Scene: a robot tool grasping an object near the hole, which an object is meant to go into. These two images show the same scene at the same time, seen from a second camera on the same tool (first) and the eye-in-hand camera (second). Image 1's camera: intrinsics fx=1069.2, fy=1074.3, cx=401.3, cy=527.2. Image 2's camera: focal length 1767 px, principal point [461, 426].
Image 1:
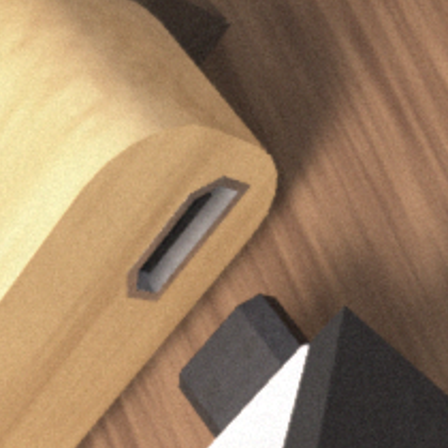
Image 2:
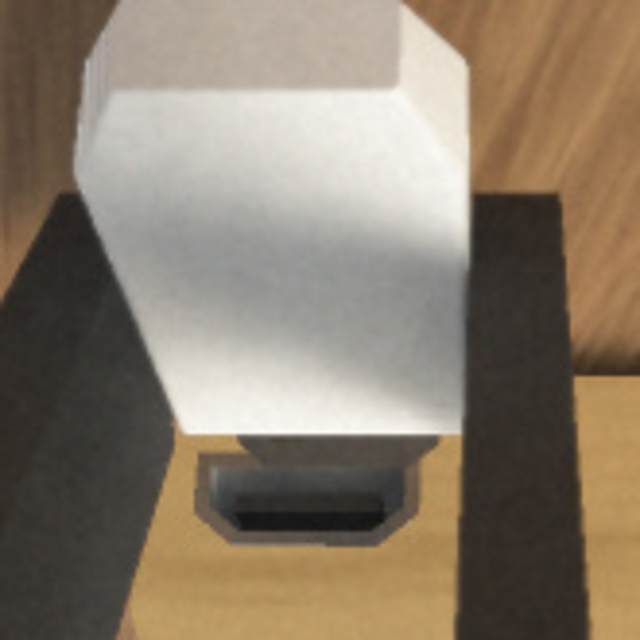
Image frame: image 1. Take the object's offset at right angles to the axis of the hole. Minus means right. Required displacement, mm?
-3 mm
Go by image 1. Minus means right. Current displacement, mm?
3 mm
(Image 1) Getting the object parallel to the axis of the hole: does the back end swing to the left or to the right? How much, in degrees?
1 degree right
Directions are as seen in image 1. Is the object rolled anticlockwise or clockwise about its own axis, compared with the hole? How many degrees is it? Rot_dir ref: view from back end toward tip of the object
0 degrees
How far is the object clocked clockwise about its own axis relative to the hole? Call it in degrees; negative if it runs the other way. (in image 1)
0
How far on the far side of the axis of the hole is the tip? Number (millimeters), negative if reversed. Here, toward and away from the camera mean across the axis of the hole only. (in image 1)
1
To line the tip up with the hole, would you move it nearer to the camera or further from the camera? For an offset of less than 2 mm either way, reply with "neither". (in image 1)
neither
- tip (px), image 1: [219, 340]
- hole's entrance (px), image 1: [180, 239]
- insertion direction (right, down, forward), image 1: [-0.60, -0.77, 0.21]
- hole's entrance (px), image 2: [306, 498]
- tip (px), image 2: [339, 439]
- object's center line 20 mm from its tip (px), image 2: [311, 307]
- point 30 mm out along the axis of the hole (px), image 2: [253, 308]
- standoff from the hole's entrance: 11 mm
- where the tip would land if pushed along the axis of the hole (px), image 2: [352, 499]
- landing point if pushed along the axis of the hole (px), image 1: [161, 263]
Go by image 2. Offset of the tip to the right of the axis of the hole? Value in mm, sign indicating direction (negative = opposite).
3
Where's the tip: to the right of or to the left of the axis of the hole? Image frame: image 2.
right
